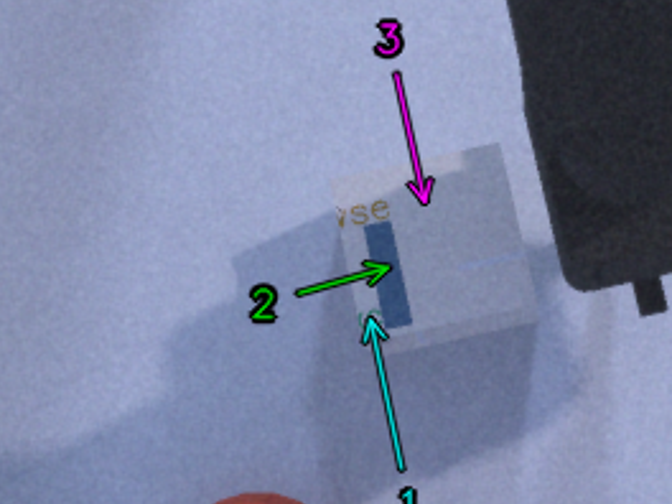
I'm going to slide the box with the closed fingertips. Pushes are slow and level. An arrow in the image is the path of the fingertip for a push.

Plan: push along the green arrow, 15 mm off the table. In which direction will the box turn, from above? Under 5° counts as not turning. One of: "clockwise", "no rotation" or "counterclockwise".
no rotation

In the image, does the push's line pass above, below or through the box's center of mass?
Through it

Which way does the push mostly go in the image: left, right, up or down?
right

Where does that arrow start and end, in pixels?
From [298, 293] to [387, 268]
